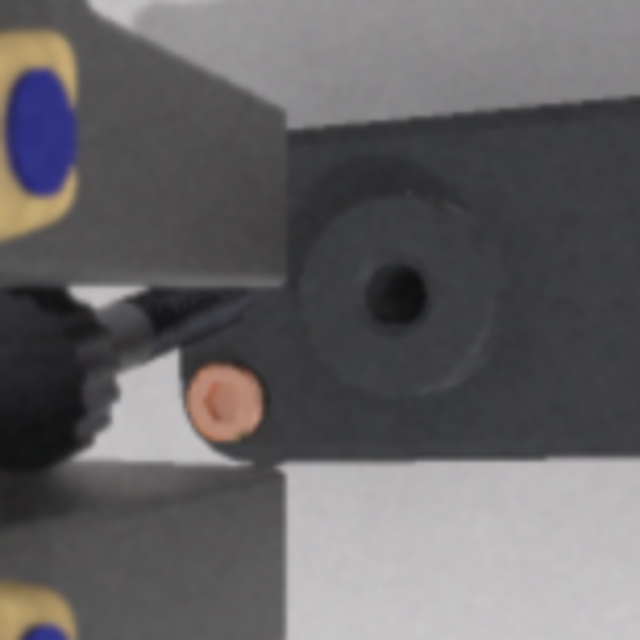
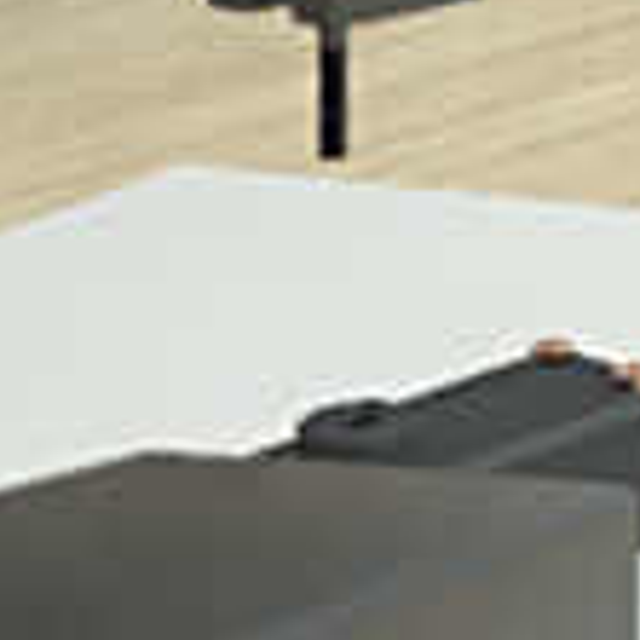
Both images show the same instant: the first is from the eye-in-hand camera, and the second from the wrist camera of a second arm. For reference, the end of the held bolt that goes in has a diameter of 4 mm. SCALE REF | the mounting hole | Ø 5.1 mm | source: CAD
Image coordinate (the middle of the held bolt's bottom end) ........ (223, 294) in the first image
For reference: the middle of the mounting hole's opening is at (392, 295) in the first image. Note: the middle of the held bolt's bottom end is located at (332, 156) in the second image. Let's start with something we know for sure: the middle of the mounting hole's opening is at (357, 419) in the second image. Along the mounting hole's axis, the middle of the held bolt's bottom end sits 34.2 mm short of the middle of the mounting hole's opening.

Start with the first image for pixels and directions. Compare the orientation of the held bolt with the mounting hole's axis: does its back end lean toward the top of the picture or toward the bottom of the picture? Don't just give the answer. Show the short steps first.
Tip at (223, 294)
20 mm back along its center line: (79, 352)
If it were straight, that would be at (77, 292)
The difference has a component of 60.1 px toward the bottom of the picture
At about 18.97 px/mm, that's 60.1 / 18.97 = 3.2 mm
Its back end leans asin(3.2 / 20) = 9° that way, so its tip points toward the top of the picture
So: down
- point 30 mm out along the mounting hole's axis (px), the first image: (250, 293)
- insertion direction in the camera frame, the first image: [0.44, 0.00, 0.90]
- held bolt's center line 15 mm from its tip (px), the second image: (333, 41)
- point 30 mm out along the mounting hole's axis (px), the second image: (336, 189)
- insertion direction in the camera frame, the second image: [0.08, 0.98, 0.20]
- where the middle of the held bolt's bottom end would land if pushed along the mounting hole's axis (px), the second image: (357, 419)
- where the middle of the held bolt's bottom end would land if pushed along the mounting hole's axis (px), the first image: (391, 296)
